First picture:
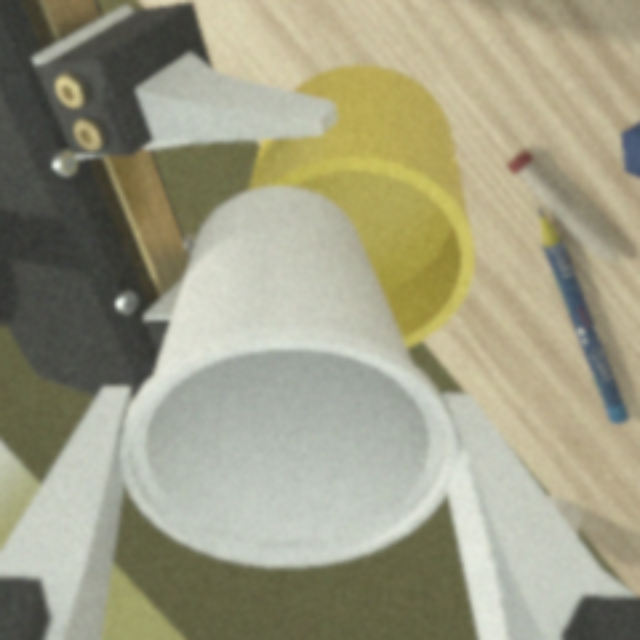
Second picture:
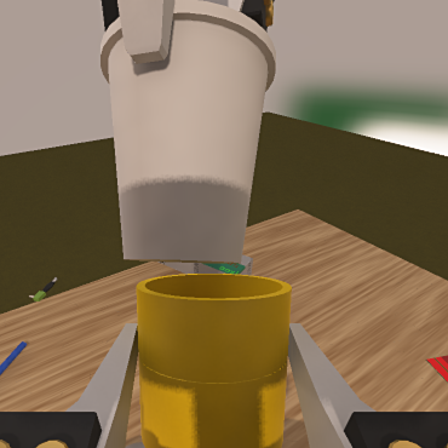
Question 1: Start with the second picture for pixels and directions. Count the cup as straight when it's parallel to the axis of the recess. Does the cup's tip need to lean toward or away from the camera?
It needs to lean away from the camera.

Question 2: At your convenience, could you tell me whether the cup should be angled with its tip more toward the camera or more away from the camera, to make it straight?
Away

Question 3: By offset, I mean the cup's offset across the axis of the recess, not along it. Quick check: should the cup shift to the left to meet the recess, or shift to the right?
It should shift to the right.

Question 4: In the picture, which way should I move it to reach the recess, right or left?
right

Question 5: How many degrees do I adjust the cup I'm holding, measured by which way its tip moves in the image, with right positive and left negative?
1.8°

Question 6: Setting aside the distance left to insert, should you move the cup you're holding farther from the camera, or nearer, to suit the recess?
Farther
